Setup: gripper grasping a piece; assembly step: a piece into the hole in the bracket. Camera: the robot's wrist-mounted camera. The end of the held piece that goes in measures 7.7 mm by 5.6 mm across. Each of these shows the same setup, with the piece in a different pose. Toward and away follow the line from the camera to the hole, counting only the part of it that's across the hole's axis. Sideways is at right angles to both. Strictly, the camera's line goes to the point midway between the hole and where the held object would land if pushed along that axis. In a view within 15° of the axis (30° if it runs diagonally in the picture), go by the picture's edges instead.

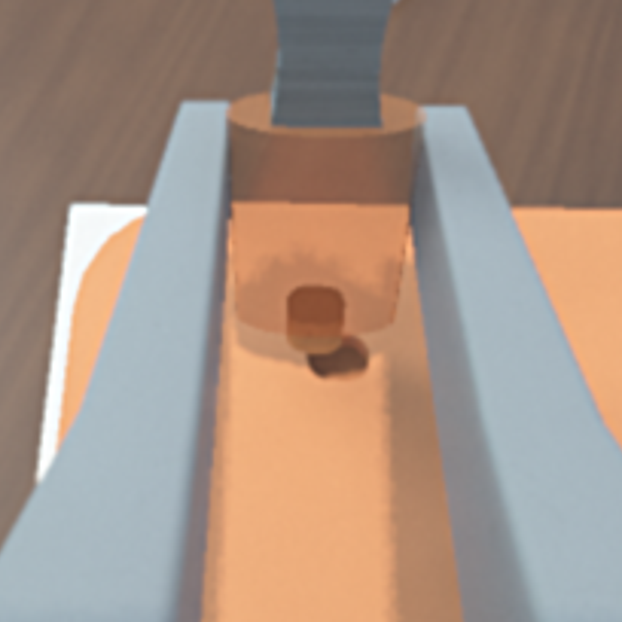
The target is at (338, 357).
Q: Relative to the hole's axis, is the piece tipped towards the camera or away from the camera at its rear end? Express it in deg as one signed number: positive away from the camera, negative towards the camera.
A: +7
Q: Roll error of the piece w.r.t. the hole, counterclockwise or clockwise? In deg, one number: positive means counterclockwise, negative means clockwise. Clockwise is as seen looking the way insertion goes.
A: 0
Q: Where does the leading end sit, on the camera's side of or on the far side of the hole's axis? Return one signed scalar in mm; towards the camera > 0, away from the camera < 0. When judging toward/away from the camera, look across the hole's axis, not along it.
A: 0

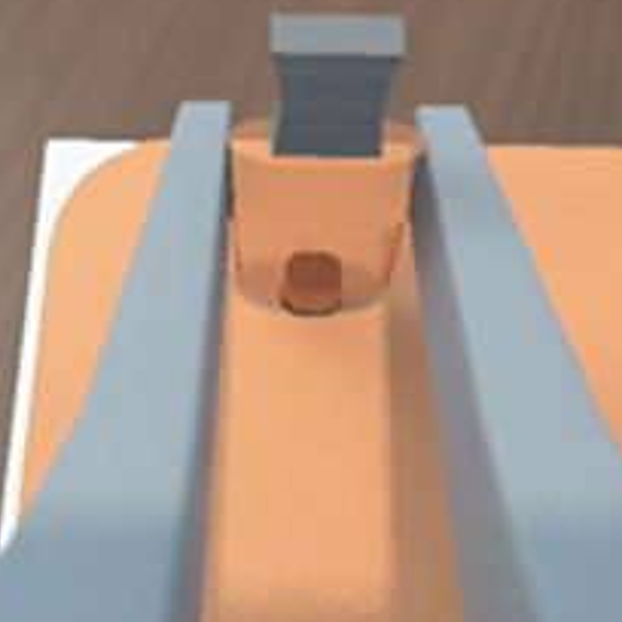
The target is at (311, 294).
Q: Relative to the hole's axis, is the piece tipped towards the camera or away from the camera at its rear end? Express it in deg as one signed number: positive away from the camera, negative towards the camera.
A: 0
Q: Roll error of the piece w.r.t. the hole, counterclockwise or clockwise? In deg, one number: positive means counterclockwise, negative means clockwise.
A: 0
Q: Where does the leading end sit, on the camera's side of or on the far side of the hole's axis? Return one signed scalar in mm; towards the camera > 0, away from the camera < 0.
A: 0

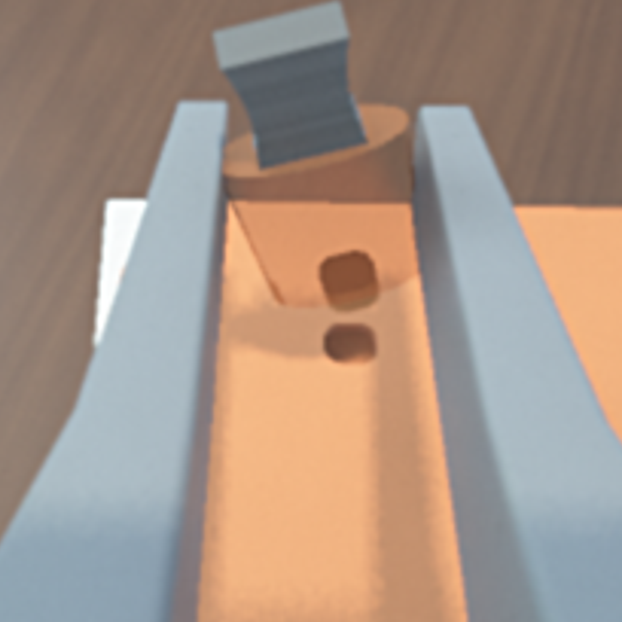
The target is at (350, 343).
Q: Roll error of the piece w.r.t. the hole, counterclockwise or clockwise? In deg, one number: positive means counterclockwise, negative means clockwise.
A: +12
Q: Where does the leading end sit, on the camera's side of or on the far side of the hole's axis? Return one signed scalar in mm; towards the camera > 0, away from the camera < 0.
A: 0

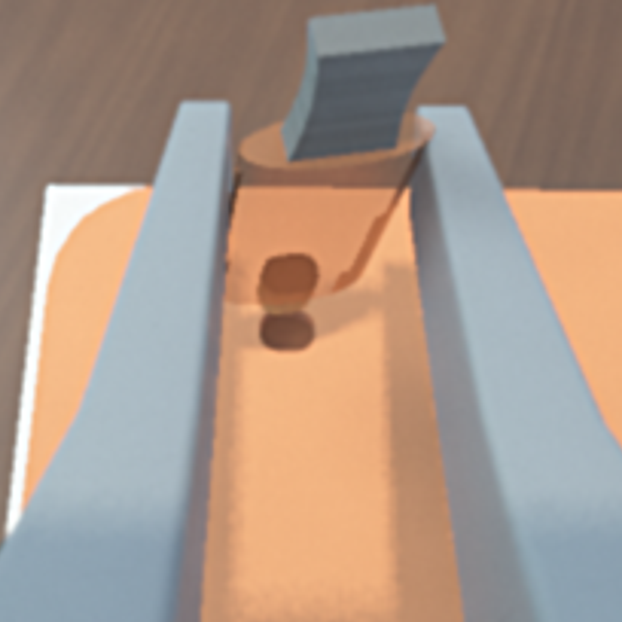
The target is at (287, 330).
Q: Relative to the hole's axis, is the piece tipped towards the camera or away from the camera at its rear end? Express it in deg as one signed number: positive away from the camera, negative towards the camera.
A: +1
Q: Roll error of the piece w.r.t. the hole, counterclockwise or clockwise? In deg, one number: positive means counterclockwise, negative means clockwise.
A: +12
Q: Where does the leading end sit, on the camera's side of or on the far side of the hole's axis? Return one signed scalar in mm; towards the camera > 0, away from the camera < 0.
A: 0

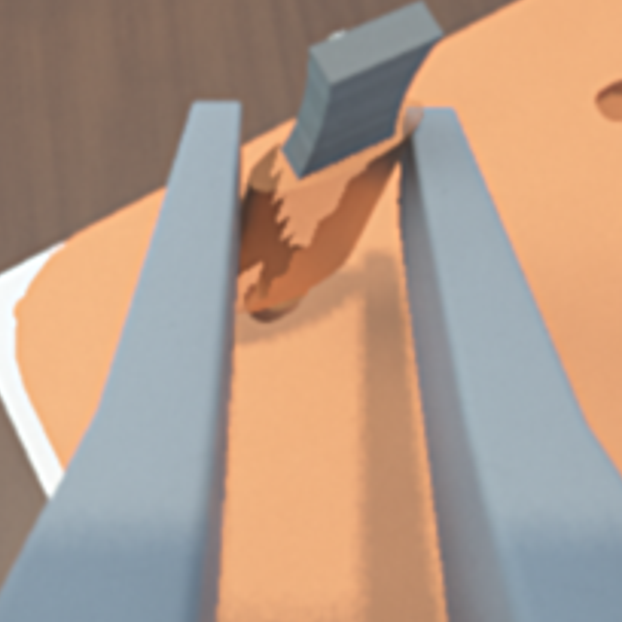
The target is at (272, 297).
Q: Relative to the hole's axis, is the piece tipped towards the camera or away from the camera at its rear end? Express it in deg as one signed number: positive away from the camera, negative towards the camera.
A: 0
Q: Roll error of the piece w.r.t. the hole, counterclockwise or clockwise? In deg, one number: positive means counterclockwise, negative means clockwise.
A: -2
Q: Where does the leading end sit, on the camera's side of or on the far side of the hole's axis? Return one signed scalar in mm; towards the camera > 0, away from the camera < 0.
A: +2

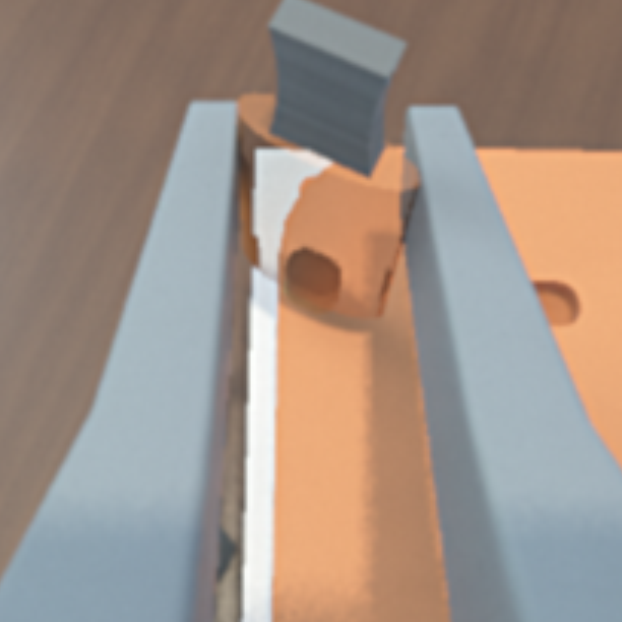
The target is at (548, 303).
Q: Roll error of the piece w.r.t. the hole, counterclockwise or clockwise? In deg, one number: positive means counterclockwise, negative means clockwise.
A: -25
